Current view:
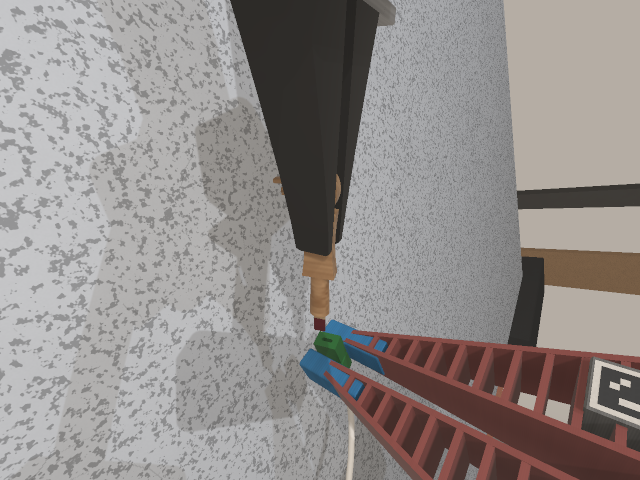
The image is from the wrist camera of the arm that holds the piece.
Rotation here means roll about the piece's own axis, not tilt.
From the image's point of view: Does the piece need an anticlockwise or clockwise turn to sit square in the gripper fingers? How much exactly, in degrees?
9° clockwise
